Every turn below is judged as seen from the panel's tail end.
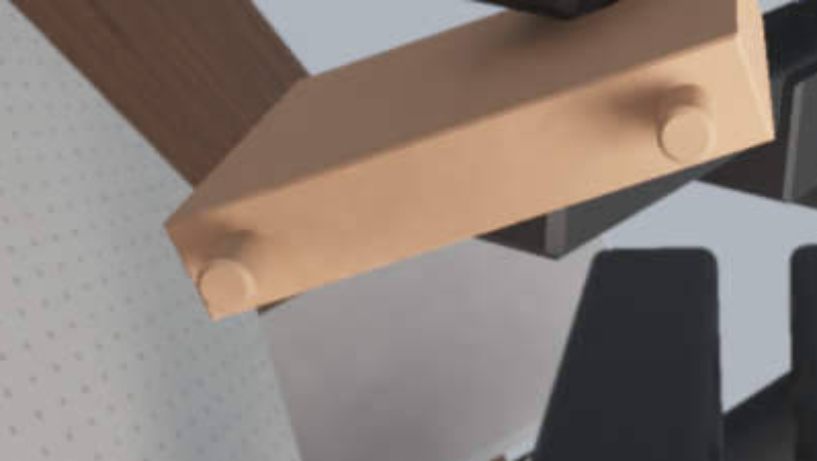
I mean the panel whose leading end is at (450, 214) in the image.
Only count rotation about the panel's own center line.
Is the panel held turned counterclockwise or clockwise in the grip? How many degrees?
24 degrees clockwise
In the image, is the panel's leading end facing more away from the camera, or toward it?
Toward
